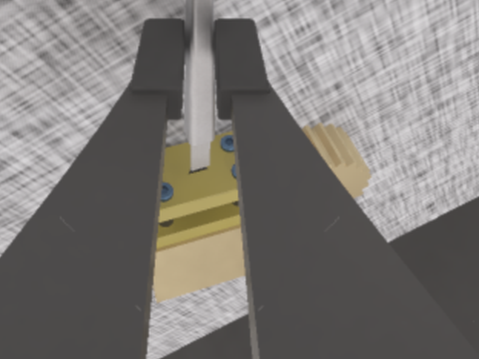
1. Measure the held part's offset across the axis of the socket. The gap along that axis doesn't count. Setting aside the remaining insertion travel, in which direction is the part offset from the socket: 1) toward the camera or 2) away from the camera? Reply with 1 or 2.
1
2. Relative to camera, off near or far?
Near
